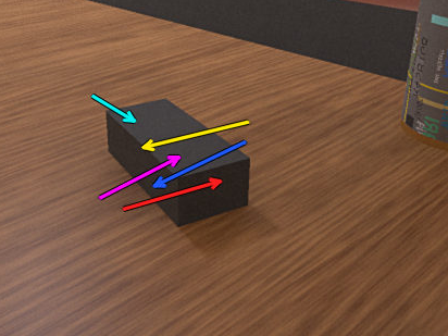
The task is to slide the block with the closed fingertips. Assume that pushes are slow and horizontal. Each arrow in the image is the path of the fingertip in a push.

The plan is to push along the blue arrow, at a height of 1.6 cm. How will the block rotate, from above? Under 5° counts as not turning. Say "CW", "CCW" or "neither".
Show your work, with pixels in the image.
The push goes from (244, 142) to (154, 185).
In the image, it goes mostly left.
The center of mass is at (171, 154). Projected to the push's height, it's at (171, 148).
The push's line passes below the center of mass.
Pushing left, below the center of mass, turns it clockwise.
Answer: CW
